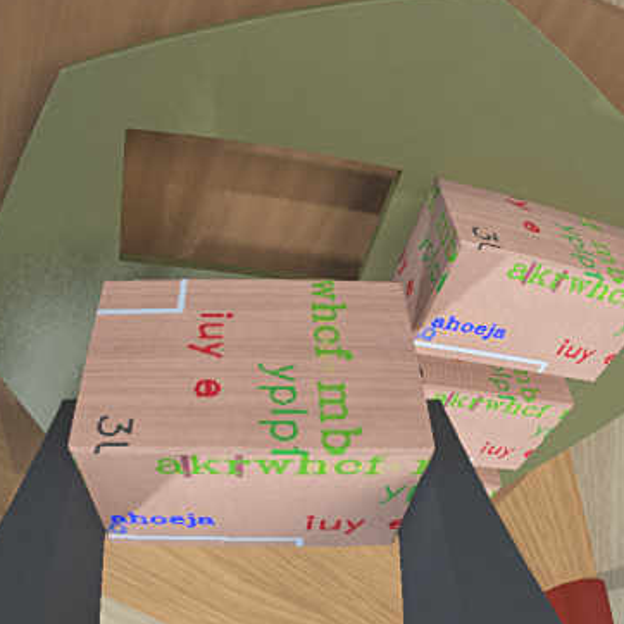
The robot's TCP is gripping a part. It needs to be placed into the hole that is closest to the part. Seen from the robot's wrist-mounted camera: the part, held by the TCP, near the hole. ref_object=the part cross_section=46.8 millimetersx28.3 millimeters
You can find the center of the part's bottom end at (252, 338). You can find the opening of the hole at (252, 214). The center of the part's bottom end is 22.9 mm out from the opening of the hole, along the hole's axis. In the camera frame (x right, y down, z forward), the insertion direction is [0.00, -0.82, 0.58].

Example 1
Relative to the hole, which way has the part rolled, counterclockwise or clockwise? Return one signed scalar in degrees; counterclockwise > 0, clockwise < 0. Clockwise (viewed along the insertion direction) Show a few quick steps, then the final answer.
Across its leading end, its midline runs from (122, 339) to (382, 340)
Matched to the hole, that would run from (120, 323) to (377, 355)
So it's rolled about 10° counterclockwise
Final answer: 10

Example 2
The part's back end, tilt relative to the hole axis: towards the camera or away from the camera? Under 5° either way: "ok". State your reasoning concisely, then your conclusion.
Leading end at (252, 338)
30 mm back along its center line: (251, 491)
If it were straight, that would be at (252, 491)
The difference has a component of 0.4 px towards the camera
At about 3.41 px/mm, that's 0.4 / 3.41 = 0.1 mm
Its back end leans asin(0.1 / 30) = 0° that way
Final answer: ok

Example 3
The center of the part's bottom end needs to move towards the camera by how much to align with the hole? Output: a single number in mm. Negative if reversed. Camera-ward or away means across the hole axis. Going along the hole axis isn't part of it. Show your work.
Leading end at (252, 338), hole at (252, 214)
Gap along the axis ≈ 22.9 mm
Pushed straight in, it lands at (252, 254)
Its miss has a component of 39.5 px away from the camera
Scale that way ≈ 4.09 px/mm
Offset = 39.5 / 4.09 = 9.7 mm
Final answer: 9.7

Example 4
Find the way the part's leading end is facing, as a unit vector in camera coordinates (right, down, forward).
[0.01, -0.81, 0.58]

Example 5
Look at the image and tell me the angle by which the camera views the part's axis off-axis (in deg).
47

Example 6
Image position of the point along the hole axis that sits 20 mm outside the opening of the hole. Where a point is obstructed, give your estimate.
(252, 285)
